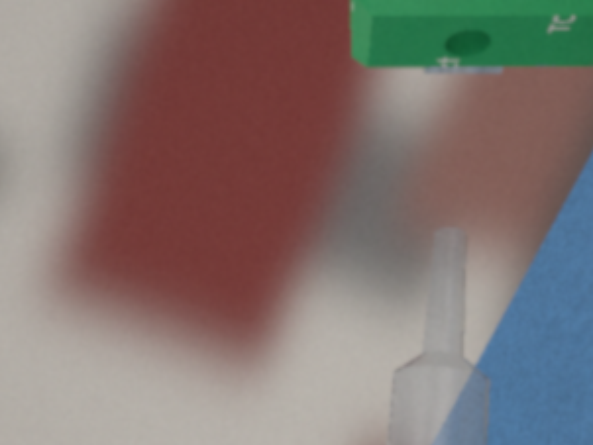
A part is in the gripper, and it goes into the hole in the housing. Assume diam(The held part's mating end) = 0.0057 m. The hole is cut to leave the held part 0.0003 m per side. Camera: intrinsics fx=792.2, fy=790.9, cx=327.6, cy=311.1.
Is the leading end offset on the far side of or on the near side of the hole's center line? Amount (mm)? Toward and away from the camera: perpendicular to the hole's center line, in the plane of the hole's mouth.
Far side, 10.5 mm

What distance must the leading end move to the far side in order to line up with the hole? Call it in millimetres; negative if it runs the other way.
-10.5

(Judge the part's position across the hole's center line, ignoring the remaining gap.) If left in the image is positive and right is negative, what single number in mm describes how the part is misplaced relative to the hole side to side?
+3.7 mm

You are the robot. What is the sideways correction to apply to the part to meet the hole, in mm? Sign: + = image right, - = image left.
+3.7 mm

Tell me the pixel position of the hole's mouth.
[467, 43]

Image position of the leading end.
[450, 233]

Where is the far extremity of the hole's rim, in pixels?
[468, 56]

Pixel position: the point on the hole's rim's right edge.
[491, 41]

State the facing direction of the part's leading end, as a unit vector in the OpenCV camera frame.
[0.11, -0.96, 0.28]

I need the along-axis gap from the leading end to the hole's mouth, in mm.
24.4 mm

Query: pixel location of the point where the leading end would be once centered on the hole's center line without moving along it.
[476, 203]

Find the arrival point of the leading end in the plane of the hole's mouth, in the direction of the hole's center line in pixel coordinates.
[444, 85]
